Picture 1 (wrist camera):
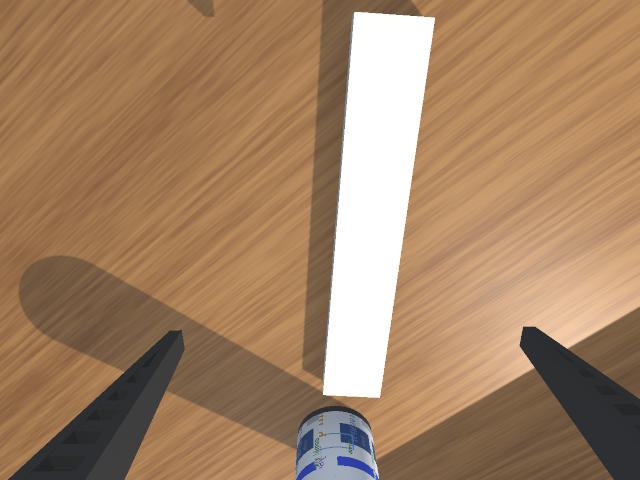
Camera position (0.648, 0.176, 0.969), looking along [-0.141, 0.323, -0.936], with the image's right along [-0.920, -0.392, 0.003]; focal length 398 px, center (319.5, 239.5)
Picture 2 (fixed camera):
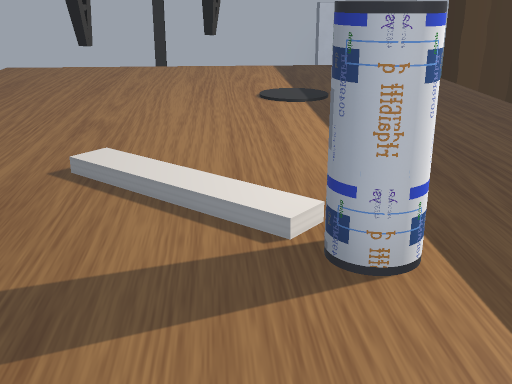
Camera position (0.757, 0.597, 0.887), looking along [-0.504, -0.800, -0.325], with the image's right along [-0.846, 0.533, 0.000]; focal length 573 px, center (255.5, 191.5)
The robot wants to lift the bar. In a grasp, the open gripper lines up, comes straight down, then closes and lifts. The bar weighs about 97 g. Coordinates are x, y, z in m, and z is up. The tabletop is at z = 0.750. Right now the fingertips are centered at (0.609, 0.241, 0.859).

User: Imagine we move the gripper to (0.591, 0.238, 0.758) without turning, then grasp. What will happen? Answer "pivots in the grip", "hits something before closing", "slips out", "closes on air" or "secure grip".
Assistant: secure grip

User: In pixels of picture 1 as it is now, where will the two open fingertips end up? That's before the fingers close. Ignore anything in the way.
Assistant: (272, 241) and (465, 239)

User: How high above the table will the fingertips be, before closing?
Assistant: 0.008 m

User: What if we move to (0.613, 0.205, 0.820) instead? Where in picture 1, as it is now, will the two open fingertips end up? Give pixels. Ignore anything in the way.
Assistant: (231, 203) and (514, 200)

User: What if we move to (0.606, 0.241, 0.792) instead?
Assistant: (234, 260) and (460, 258)

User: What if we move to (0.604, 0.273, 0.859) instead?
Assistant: (171, 416) and (482, 413)

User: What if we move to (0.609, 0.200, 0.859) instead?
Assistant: (222, 231) and (598, 227)
